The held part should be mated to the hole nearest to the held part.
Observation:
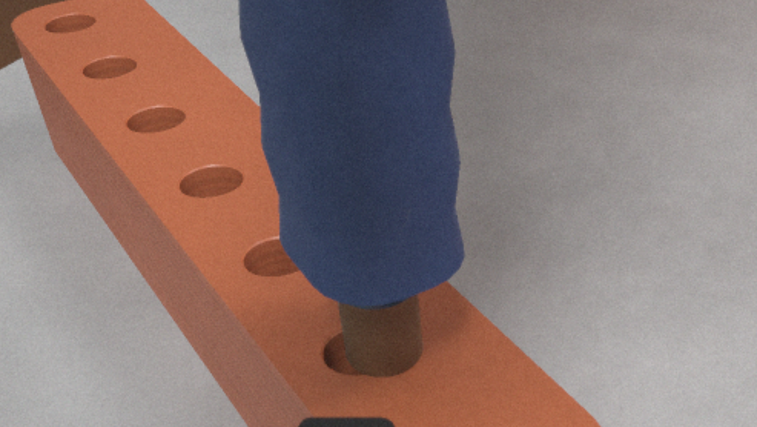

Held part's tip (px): [384, 352]
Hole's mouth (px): [361, 348]
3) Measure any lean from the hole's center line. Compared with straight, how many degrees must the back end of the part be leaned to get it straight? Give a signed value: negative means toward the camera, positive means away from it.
+3°
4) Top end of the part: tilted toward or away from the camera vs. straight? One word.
toward
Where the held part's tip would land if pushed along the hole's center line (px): [385, 354]
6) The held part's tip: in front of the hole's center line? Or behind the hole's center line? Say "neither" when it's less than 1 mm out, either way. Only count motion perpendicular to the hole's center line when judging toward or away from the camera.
In front
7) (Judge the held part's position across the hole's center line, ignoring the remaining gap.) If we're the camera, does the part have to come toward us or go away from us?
away from us
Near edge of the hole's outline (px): [365, 373]
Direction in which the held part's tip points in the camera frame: [-0.01, 0.72, 0.70]
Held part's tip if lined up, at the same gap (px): [361, 346]
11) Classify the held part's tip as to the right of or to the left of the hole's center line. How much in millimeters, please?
Right, 3 mm
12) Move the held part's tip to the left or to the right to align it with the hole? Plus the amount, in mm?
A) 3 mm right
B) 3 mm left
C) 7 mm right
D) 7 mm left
B
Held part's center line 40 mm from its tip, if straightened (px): [344, 72]
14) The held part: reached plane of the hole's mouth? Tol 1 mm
Yes
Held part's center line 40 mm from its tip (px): [352, 81]
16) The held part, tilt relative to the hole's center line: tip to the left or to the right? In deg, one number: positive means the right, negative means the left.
-1
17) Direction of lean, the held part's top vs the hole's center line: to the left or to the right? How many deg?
Right, 1°
